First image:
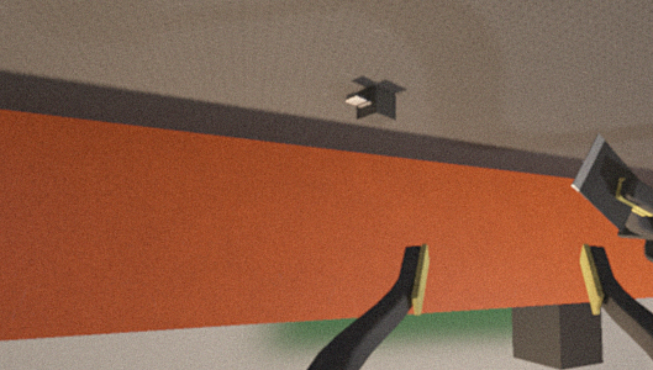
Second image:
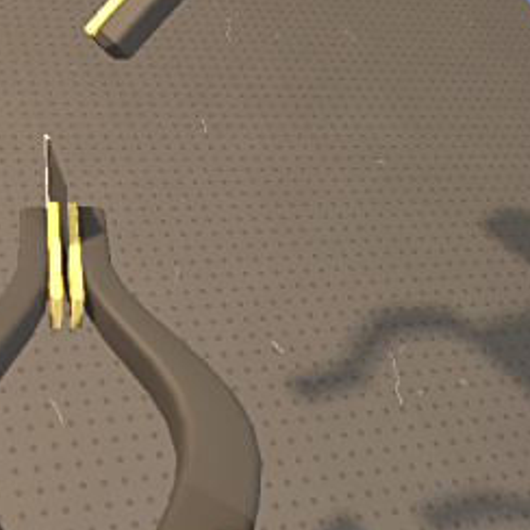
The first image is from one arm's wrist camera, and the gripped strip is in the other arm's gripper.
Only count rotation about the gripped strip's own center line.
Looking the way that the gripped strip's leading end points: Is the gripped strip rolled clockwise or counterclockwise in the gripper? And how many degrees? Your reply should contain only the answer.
3° counterclockwise
